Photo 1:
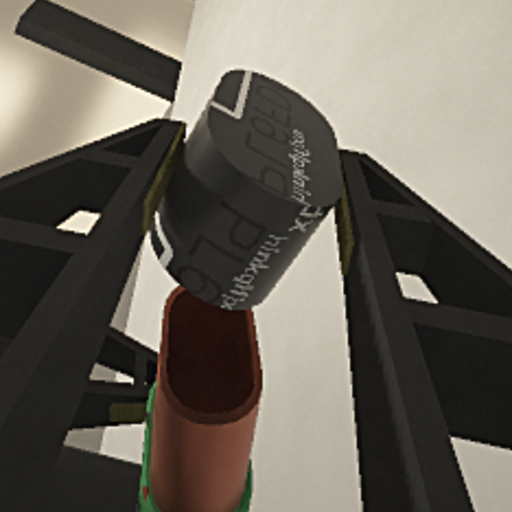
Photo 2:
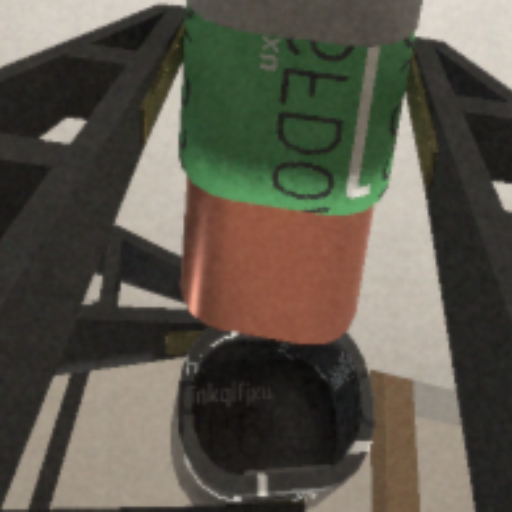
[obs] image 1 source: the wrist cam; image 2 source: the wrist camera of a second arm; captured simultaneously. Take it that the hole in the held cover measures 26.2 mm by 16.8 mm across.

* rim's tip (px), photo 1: (210, 340)
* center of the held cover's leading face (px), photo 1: (218, 219)
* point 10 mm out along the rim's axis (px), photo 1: (216, 292)
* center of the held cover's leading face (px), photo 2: (277, 394)
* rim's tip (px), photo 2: (269, 280)
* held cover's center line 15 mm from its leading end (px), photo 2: (263, 418)
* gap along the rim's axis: 21.1 mm
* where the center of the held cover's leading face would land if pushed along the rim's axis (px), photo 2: (291, 288)
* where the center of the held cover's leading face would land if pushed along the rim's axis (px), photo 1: (205, 322)

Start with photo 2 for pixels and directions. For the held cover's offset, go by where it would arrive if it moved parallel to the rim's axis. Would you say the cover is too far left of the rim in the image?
No

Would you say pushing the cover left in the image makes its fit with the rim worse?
No

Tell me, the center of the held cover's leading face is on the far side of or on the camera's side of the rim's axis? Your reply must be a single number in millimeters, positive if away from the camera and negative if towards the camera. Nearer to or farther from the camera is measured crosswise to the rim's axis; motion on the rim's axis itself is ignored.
-0.6

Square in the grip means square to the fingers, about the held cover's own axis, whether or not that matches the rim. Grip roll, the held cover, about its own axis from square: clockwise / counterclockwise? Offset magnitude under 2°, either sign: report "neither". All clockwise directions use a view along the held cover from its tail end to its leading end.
neither

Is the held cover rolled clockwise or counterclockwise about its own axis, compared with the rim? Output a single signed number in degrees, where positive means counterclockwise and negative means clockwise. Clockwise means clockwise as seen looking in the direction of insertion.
-13

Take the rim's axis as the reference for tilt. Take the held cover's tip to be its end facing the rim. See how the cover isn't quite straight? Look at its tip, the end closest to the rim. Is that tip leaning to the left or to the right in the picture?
Right

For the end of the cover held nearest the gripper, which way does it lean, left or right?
left

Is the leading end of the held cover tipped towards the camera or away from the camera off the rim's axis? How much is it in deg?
towards, 20°

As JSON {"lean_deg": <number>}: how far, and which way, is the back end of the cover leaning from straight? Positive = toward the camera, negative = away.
{"lean_deg": -20}
